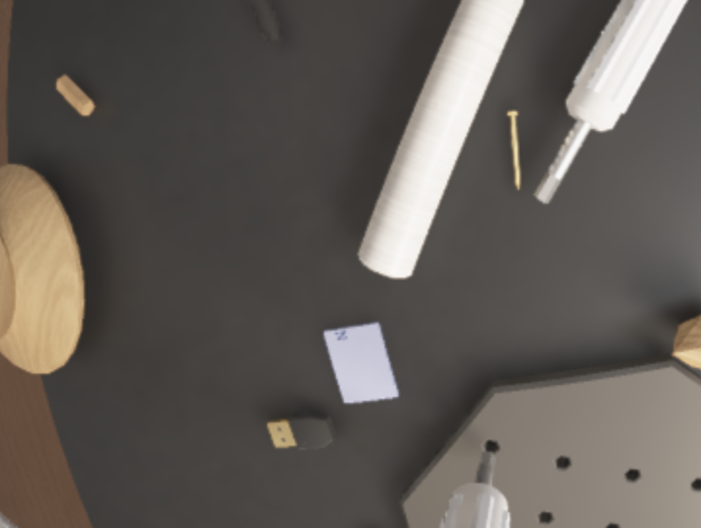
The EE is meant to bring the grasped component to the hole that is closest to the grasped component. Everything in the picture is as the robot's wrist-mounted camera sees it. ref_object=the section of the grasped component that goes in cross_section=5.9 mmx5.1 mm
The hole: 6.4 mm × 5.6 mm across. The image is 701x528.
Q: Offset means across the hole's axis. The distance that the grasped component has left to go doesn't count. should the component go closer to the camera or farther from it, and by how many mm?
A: closer to the camera, 2 mm

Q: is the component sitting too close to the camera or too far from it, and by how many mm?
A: too far from the camera, 2 mm

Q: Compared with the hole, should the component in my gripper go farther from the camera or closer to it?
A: It should go closer to the camera.
